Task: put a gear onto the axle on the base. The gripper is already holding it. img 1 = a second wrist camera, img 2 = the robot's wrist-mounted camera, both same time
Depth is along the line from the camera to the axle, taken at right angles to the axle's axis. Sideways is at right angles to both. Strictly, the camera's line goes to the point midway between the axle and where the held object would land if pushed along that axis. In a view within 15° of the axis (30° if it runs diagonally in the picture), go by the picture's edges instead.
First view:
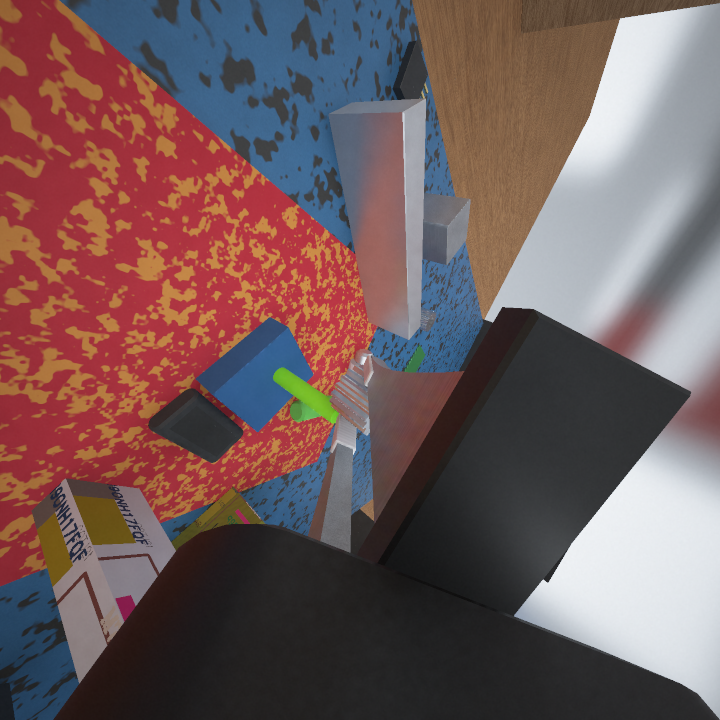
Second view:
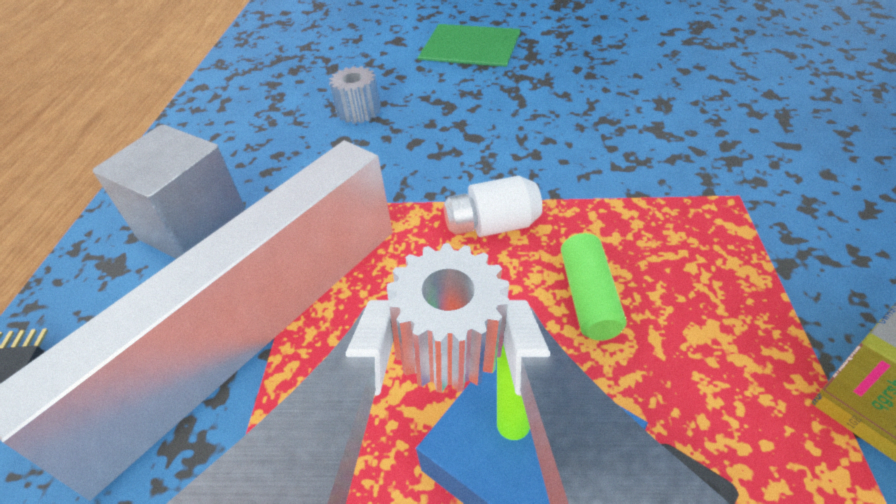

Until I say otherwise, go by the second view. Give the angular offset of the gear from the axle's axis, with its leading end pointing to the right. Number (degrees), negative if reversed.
-4

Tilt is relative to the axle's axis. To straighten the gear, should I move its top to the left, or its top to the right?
Top to the left

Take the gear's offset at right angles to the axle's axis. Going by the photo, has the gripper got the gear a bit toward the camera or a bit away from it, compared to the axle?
A bit toward the camera, 2.5 mm.

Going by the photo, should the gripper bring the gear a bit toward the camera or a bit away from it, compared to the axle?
A bit away from the camera, 2.5 mm.

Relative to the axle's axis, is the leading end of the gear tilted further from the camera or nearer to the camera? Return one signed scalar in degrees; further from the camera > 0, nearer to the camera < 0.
2

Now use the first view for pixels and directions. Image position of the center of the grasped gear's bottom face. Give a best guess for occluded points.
(348, 387)

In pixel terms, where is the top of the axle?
(337, 415)

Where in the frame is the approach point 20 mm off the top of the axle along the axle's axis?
(364, 434)

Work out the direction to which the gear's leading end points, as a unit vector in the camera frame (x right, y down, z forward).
[-0.73, -0.47, 0.49]

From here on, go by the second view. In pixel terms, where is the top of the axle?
(517, 336)

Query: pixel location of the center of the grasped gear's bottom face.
(448, 343)

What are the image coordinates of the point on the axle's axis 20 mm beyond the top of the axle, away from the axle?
(519, 288)

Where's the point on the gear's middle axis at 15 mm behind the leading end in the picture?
(448, 310)

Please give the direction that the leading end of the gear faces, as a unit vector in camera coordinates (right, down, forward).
[0.00, 0.66, 0.75]

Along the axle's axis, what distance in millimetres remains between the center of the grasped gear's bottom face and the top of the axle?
1.1 mm

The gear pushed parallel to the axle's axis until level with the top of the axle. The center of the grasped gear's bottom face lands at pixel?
(448, 345)

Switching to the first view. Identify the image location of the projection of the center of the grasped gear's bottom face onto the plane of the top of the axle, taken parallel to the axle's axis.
(347, 386)

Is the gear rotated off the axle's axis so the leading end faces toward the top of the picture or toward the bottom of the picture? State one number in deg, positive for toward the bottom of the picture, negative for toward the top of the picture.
-4
